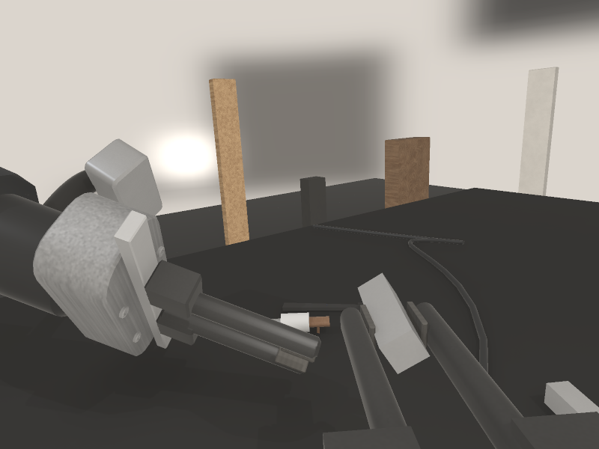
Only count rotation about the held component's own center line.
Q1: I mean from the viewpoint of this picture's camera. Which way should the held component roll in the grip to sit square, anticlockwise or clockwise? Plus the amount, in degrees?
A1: Clockwise, 31°
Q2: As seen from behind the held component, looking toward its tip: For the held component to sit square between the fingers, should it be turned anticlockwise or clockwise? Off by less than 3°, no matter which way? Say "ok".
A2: Clockwise
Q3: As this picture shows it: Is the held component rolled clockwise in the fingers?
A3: No
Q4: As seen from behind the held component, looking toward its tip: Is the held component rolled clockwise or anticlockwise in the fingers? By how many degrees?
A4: Anticlockwise, 31°
